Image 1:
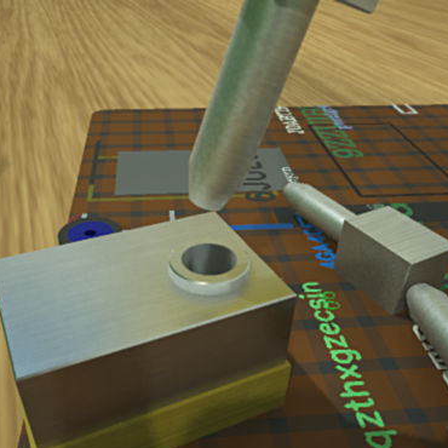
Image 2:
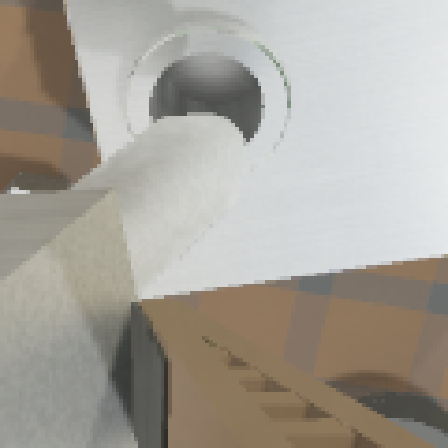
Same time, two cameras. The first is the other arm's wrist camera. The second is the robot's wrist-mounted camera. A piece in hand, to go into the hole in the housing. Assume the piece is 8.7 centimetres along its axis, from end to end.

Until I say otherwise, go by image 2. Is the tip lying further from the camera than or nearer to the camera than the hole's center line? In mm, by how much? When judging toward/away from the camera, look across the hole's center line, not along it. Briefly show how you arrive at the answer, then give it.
Image 2: tip at (212, 147), hole at (206, 107)
Image 1: tip at (205, 201), hole at (209, 258)
Let g be the gap along the axis, d the offset away from image 2's camera, and s the offset to the right in image 2
s ≈ 1.7 mm
In image 2 it looks 5.0 mm out along the axis: 0.33 g + 0.94 d - 0.01 s = 5.0
In image 1 it looks 14.6 mm out along the axis: 0.82 g + 0.57 d - 0.08 s = 14.6
Solving: g = 18.9 mm, d = -1.3 mm
So: 1.3 mm nearer
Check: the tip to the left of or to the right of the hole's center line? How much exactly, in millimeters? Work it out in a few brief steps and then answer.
Tip at (212, 147), hole at (206, 107)
Gap along the axis ≈ 18.8 mm
Pushed straight in, it lands at (220, 100)
Its miss has a component of 12.4 px to the right
Scale that way ≈ 7.22 px/mm
Offset = 12.4 / 7.22 = 1.7 mm
So: 1.7 mm right
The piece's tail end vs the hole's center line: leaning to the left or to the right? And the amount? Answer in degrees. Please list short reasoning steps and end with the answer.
Tip at (212, 147)
50 mm back along its center line: (35, 303)
If it were straight, that would be at (185, 320)
The difference has a component of 152.3 px to the left
At about 9.65 px/mm, that's 152.3 / 9.65 = 15.8 mm
Its tail end leans asin(15.8 / 50) = 18° that way, so its tip points to the right
So: 18° left
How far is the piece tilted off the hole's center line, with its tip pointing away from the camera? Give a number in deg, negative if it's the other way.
-3
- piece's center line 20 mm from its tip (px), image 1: (233, 127)
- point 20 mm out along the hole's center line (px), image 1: (211, 195)
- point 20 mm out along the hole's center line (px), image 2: (197, 158)
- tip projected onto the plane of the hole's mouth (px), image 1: (203, 261)
